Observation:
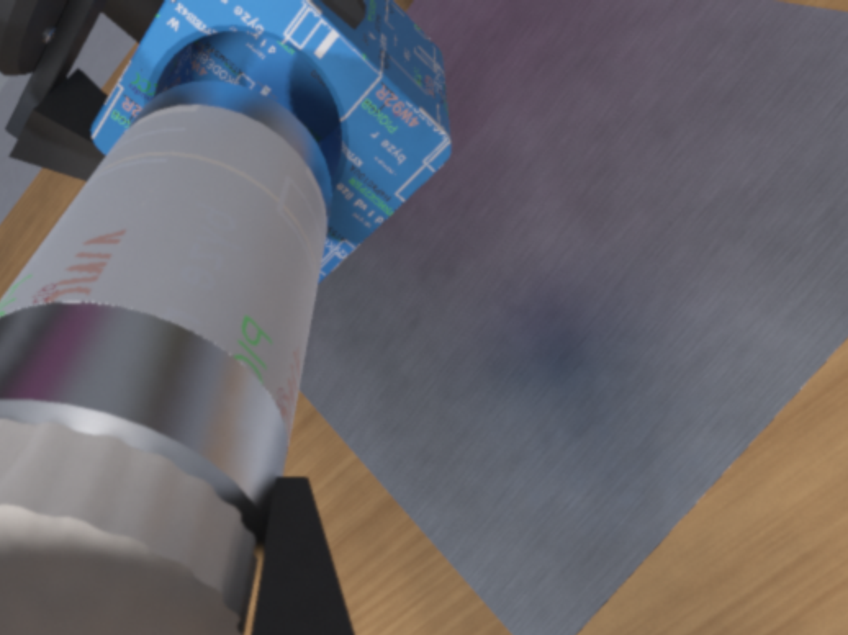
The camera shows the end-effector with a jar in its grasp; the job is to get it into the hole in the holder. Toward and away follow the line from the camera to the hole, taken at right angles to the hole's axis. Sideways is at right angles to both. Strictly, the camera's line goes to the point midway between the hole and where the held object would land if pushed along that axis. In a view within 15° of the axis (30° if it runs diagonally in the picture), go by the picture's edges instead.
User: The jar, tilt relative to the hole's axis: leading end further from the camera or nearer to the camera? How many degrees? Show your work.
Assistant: If it were straight, the jar would be seen about 31° from end-on
It's seen about 31° from end-on
Its back end leans 31 - 31 = 0°
Answer: 0°
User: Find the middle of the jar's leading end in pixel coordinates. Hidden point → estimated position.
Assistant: (229, 185)
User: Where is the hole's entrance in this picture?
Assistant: (246, 137)
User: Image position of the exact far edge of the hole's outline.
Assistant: (216, 212)
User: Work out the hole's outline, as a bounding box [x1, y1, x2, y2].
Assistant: [150, 33, 341, 222]
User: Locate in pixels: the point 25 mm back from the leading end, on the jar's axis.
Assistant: (208, 237)
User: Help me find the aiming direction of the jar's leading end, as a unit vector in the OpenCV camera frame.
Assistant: [0.06, -0.71, 0.70]
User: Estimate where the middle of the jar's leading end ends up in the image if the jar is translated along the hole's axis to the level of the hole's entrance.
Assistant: (248, 138)
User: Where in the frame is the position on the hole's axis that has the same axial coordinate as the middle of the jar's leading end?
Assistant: (227, 185)
